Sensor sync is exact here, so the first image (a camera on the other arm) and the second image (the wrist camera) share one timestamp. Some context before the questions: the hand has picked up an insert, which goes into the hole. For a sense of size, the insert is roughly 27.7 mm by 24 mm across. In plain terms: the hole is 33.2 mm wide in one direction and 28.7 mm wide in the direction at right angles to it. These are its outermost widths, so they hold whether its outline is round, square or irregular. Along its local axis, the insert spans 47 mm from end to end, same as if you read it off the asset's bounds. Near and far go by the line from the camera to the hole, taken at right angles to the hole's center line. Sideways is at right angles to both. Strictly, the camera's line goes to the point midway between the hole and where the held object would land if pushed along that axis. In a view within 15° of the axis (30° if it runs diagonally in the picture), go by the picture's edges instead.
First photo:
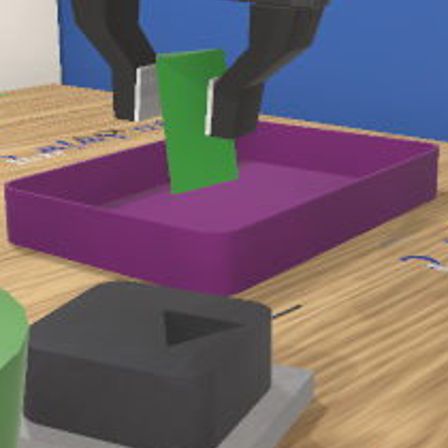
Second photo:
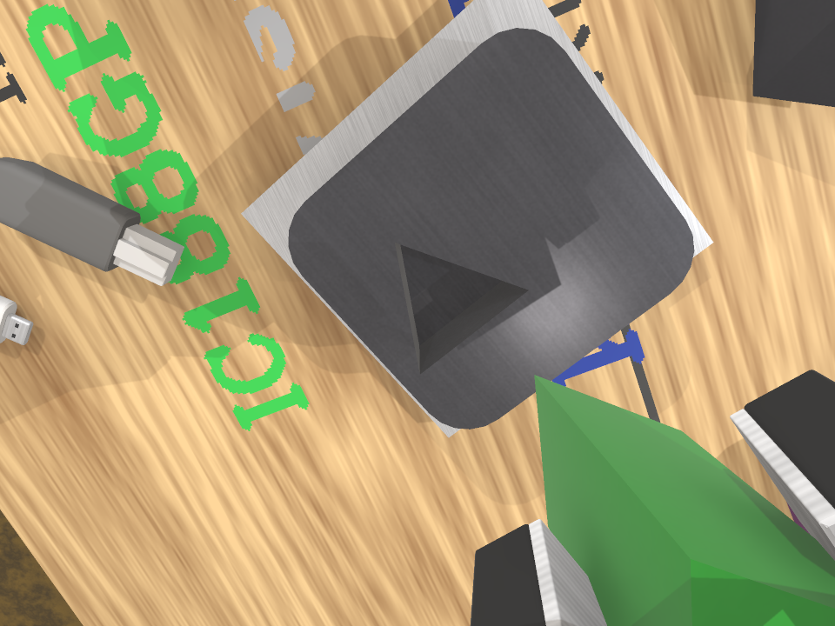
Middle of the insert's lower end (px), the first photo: x=194, y=184
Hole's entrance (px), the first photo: x=192, y=326
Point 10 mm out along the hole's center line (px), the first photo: x=191, y=299
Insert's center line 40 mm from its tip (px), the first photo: x=180, y=73
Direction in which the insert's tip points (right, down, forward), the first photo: [0.13, 0.96, 0.24]
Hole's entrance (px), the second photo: x=447, y=304
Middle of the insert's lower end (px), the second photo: x=588, y=445
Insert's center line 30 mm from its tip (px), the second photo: x=682, y=559
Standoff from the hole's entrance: 46 mm
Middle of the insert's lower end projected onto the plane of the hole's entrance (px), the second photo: x=535, y=347
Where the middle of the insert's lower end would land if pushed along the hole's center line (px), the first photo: x=196, y=301
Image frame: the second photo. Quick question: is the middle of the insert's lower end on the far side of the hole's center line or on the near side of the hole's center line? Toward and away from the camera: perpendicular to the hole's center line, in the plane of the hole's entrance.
Far side
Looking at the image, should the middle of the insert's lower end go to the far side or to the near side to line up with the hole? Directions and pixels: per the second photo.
Near side
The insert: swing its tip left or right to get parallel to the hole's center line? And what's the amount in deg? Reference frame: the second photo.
Right, 6°
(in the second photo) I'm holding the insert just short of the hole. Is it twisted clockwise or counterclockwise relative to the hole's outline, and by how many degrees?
Clockwise, 3 degrees.
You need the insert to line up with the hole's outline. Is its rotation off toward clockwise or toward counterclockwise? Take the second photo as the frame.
It's off toward clockwise.
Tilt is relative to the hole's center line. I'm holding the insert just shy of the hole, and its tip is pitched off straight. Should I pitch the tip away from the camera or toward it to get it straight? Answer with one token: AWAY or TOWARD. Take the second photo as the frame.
TOWARD
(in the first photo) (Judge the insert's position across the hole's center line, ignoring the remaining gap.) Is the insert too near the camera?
No
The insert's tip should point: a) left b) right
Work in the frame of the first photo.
a
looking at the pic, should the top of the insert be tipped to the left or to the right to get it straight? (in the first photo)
right
